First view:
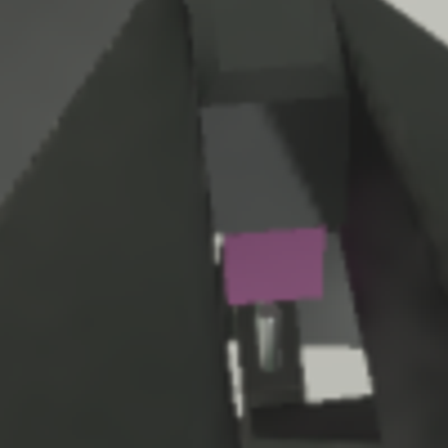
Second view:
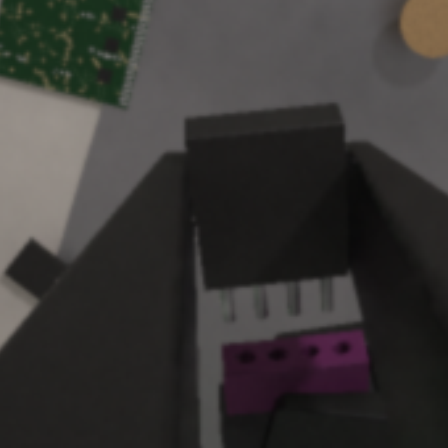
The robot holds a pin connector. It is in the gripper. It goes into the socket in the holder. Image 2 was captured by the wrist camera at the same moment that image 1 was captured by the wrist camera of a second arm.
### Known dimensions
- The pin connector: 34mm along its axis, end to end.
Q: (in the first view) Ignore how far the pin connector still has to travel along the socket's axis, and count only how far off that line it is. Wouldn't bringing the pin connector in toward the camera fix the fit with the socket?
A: Yes

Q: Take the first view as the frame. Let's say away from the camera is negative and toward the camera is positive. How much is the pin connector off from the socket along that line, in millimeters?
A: -1.9 mm

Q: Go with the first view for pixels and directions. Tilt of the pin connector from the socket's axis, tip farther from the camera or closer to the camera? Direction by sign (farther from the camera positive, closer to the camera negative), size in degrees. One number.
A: -0.1
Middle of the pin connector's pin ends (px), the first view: (261, 247)
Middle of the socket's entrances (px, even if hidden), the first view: (262, 203)
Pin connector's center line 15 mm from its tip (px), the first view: (267, 343)
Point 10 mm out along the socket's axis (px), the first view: (263, 275)
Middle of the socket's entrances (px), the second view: (293, 351)
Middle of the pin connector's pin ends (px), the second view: (278, 313)
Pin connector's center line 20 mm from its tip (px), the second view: (270, 208)
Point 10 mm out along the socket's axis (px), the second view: (290, 304)
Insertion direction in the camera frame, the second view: [0.08, 0.91, 0.41]
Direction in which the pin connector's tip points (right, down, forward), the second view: [0.08, 0.90, 0.43]
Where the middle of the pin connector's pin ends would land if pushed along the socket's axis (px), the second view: (281, 352)
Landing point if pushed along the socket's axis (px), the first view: (259, 188)
